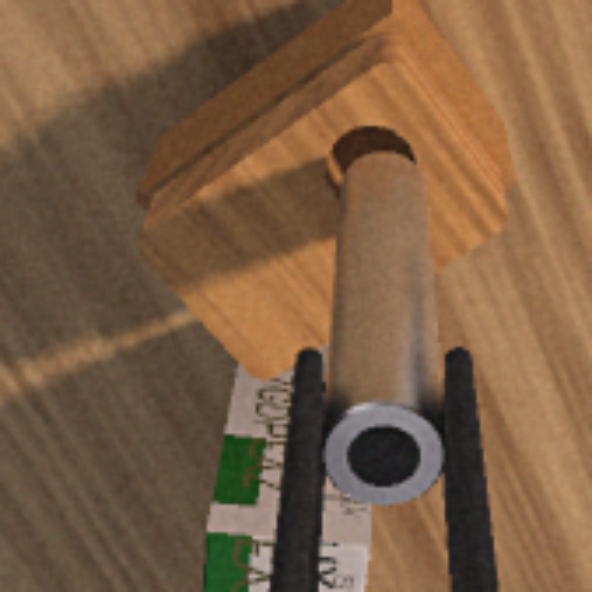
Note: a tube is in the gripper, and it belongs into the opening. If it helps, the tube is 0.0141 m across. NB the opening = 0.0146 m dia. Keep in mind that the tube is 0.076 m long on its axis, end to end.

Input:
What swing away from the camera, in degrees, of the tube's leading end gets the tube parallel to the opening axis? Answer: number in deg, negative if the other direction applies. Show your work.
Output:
Leading end at [383, 192]
50 mm back along its center line: [383, 343]
If it were straight, that would be at [383, 343]
The difference has a component of 0.0 px away from the camera
At about 6.78 px/mm, that's 0.0 / 6.78 = 0.0 mm
Its back end leans asin(0.0 / 50) = 0° that way
Answer: 0
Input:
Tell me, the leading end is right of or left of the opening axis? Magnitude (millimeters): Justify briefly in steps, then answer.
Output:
Leading end at [383, 192], opening at [370, 168]
Gap along the axis ≈ 6.7 mm
Pushed straight in, it lands at [383, 176]
Its miss has a component of 13.2 px right
Scale that way ≈ 6.03 px/mm
Offset = 13.2 / 6.03 = 2.2 mm
Answer: right, 2.2 mm
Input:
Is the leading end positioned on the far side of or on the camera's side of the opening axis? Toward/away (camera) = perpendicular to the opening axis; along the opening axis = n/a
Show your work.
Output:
Leading end at [383, 192], opening at [370, 168]
Gap along the axis ≈ 6.7 mm
Pushed straight in, it lands at [383, 176]
Its miss has a component of 7.8 px away from the camera
Scale that way ≈ 5.63 px/mm
Offset = 7.8 / 5.63 = 1.4 mm
Answer: far side
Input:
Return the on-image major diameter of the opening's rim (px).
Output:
88 px
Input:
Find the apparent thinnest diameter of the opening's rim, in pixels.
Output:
82 px
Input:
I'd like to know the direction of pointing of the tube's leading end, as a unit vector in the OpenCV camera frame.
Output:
[-0.02, -0.48, 0.87]
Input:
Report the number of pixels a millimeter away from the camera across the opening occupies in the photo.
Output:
5.7
